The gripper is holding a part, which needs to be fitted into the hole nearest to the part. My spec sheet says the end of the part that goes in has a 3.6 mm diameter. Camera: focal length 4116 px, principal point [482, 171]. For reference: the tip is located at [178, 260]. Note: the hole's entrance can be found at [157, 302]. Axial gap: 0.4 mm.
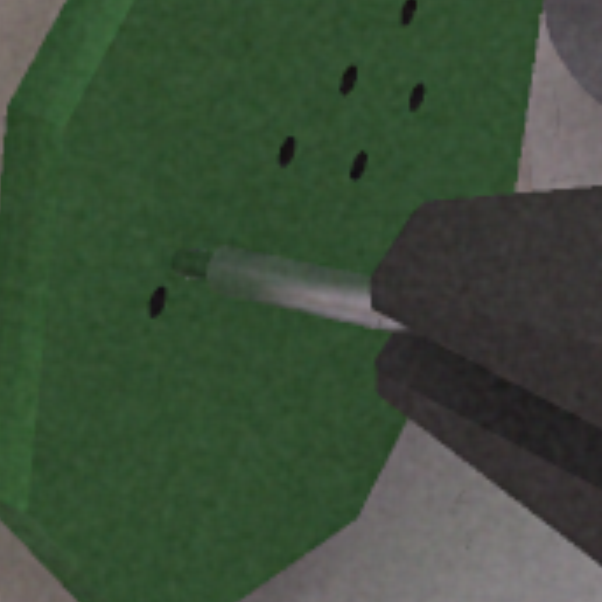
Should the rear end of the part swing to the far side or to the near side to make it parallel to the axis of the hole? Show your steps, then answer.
Tip at [178, 260]
20 mm back along its center line: [315, 290]
If it were straight, that would be at [320, 312]
The difference has a component of 10.0 px to the near side
At about 3.66 px/mm, that's 10.0 / 3.66 = 2.7 mm
Its rear end leans asin(2.7 / 20) = 8° that way, so its tip points to the far side
=> far side
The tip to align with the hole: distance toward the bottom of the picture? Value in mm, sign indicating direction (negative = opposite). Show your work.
Tip at [178, 260], hole at [157, 302]
Gap along the axis ≈ 0.4 mm
Pushed straight in, it lands at [175, 259]
Its miss has a component of 46.4 px toward the top of the picture
Scale that way ≈ 8.38 px/mm
Offset = 46.4 / 8.38 = 5.5 mm
=> 5.5
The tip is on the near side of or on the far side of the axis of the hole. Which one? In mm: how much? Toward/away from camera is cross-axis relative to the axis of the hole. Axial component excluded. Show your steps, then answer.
Tip at [178, 260], hole at [157, 302]
Gap along the axis ≈ 0.4 mm
Pushed straight in, it lands at [175, 259]
Its miss has a component of 1.9 px to the far side
Scale that way ≈ 3.87 px/mm
Offset = 1.9 / 3.87 = 0.5 mm
=> far side, 0.5 mm
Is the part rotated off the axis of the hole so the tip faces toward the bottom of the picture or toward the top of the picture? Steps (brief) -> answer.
Tip at [178, 260]
20 mm back along its center line: [315, 290]
If it were straight, that would be at [320, 312]
The difference has a component of 18.8 px toward the top of the picture
At about 8.54 px/mm, that's 18.8 / 8.54 = 2.2 mm
Its rear end leans asin(2.2 / 20) = 6° that way, so its tip points toward the bottom of the picture
=> down
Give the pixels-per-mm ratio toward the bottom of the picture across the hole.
8.4
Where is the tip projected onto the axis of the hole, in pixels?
[160, 303]
